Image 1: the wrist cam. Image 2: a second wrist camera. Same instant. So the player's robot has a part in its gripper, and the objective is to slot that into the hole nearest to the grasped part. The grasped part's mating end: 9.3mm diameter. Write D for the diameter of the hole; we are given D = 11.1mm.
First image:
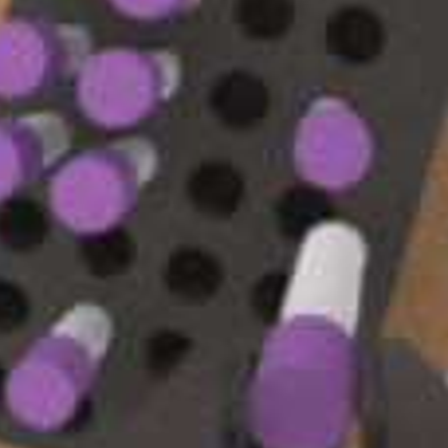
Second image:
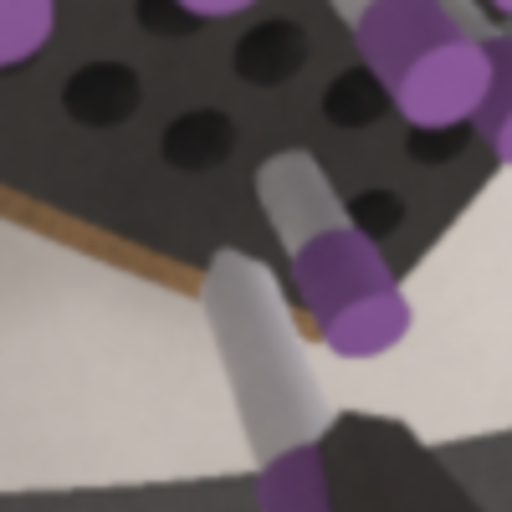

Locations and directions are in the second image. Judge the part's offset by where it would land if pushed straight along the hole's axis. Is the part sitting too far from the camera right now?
Yes

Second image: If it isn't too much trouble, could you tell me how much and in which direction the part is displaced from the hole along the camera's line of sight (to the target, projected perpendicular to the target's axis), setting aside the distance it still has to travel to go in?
4.4 mm away from the camera

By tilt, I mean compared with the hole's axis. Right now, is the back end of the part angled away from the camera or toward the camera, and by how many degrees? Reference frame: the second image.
Toward the camera, 8 degrees

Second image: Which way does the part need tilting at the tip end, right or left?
Left

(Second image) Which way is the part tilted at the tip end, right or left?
Right

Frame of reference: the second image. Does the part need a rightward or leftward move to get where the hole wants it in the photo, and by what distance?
Rightward, 3.2 mm

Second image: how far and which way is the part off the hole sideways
3.2 mm left
